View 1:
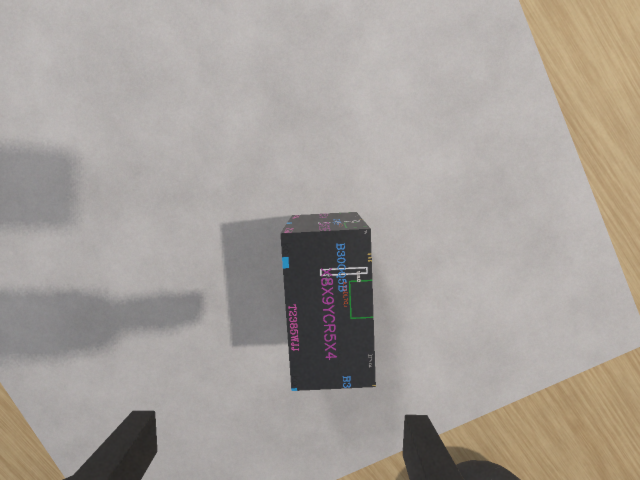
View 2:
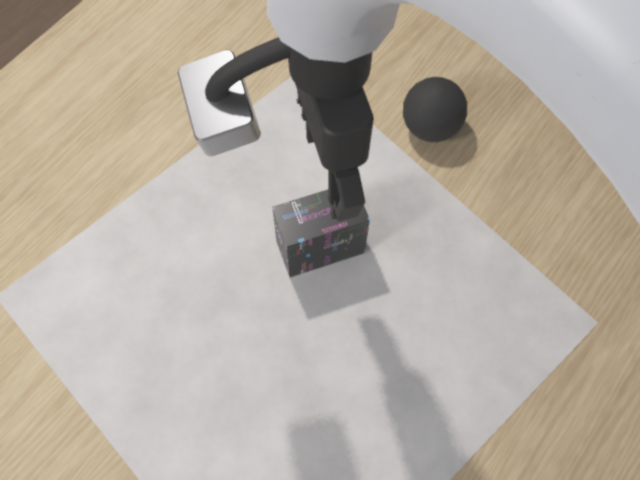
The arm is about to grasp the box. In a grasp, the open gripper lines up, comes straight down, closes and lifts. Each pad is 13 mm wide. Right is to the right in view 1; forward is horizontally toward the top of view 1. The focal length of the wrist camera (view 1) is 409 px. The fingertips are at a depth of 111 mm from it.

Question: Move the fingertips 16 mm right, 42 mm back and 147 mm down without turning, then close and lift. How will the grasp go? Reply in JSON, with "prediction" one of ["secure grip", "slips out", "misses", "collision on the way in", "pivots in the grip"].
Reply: {"prediction": "secure grip"}

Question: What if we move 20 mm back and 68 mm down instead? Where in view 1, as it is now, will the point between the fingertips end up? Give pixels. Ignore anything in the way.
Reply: (295, 376)

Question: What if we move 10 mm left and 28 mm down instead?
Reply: (257, 380)

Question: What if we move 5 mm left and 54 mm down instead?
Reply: (280, 348)
